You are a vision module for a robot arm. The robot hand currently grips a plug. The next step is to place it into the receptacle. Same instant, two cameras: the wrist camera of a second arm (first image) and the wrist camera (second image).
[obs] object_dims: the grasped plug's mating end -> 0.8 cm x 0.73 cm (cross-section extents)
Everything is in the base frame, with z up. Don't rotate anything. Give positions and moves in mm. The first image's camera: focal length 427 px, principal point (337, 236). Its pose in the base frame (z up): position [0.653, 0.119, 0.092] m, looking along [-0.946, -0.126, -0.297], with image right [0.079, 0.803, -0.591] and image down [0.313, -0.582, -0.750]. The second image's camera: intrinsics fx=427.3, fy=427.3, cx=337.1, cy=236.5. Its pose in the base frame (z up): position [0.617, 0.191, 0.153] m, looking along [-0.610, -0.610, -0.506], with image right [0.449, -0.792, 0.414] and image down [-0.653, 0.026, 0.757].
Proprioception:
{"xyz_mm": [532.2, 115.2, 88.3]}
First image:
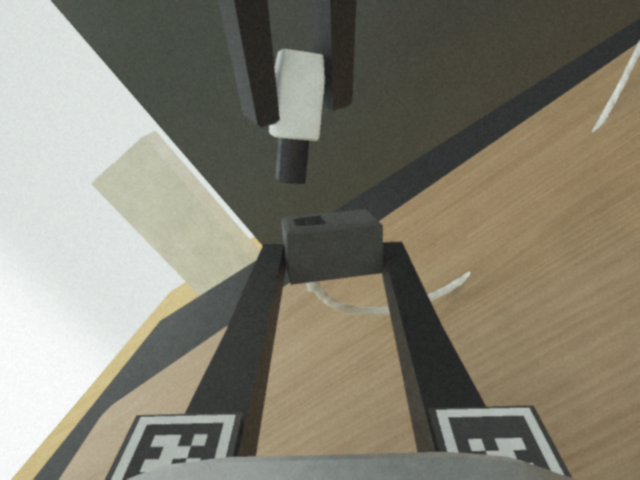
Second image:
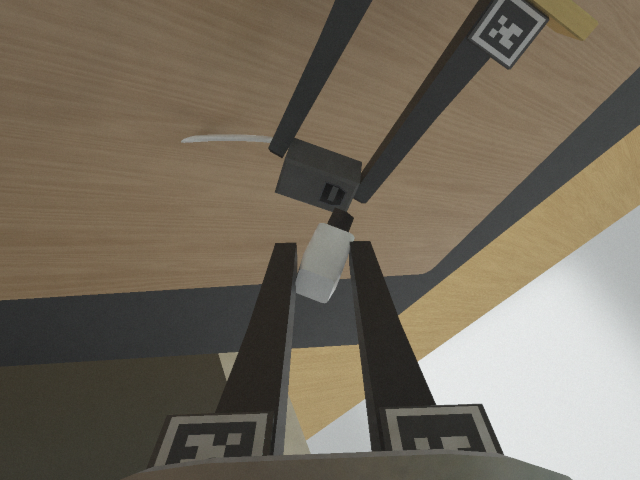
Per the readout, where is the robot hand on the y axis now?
115.2 mm

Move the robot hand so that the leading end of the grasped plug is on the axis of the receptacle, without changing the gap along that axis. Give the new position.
[531.3, 119.0, 85.8]
